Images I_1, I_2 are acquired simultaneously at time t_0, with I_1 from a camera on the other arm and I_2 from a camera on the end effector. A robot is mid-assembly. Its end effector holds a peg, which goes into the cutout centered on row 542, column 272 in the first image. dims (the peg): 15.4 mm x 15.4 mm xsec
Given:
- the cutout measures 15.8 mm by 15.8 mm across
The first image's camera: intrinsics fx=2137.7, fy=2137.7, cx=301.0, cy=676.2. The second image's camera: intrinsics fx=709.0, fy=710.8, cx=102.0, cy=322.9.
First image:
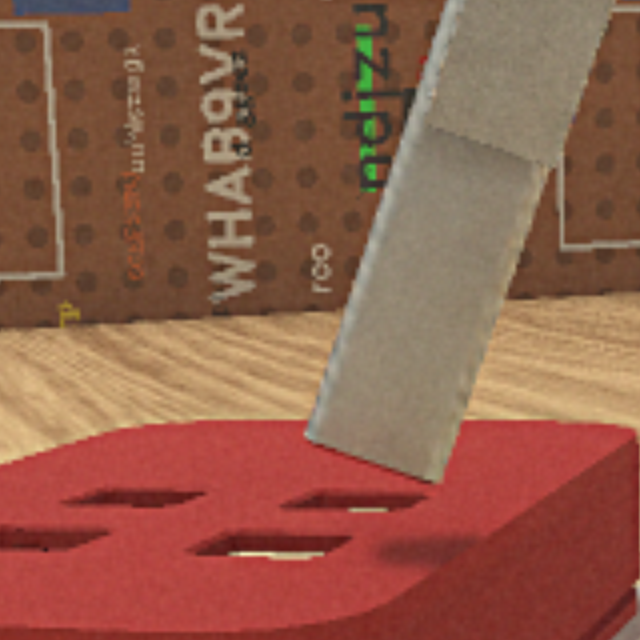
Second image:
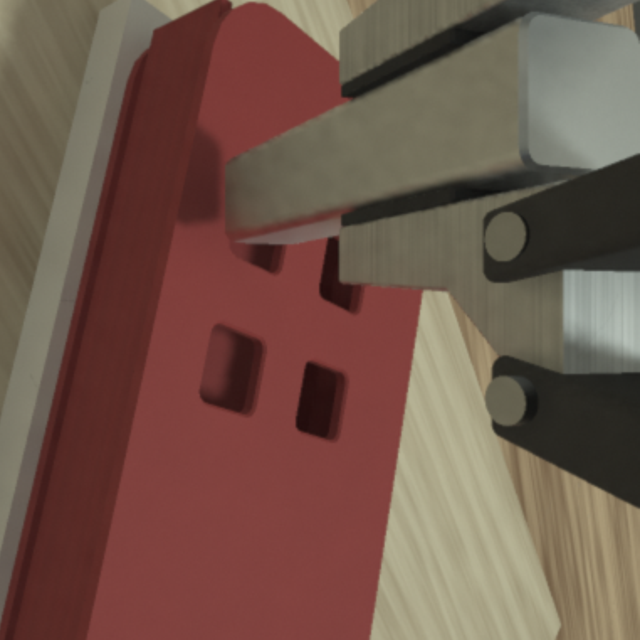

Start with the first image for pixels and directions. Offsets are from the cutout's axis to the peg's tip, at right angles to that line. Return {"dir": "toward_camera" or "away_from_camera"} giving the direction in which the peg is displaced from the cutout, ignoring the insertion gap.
{"dir": "toward_camera"}
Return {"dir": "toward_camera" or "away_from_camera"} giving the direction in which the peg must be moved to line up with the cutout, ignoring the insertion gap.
{"dir": "away_from_camera"}
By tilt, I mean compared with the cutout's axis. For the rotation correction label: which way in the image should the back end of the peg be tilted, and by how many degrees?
Left, 20.4°
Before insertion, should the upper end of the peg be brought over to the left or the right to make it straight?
left
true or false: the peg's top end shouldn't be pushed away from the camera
false
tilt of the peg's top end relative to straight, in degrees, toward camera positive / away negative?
+1.8°
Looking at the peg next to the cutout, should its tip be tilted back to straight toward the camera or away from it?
Its tip should be tilted back toward the camera.
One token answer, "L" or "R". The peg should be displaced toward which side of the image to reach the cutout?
L
